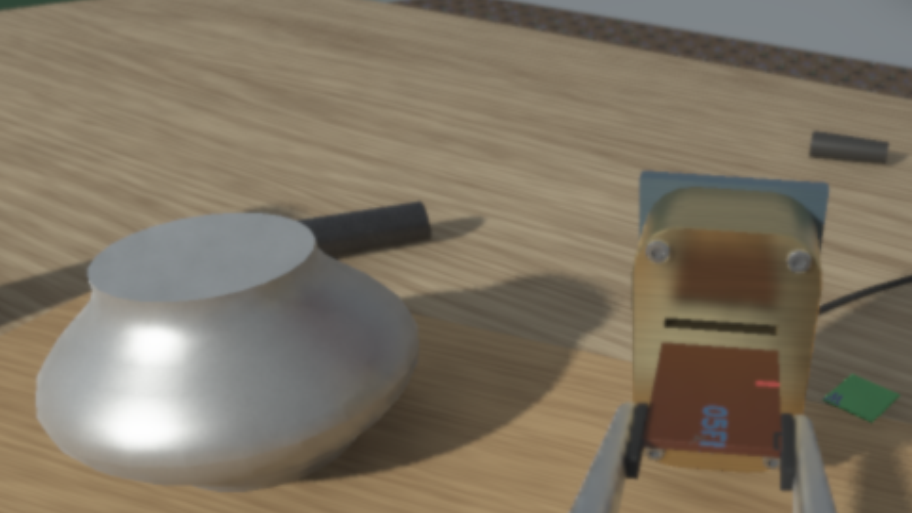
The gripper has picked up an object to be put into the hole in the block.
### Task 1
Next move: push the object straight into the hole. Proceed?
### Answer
Yes. It's lined up and straight, so slide it straight in.
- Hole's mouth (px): (720, 326)
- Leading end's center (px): (719, 350)
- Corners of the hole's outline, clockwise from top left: (664, 317), (778, 325), (777, 335), (664, 327)
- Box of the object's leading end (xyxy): [661, 341, 778, 358]
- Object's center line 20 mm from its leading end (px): (715, 407)
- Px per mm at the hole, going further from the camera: 4.0
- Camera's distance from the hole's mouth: 17.2 cm
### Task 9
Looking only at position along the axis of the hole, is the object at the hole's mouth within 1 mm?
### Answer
No
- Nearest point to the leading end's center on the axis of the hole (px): (718, 349)
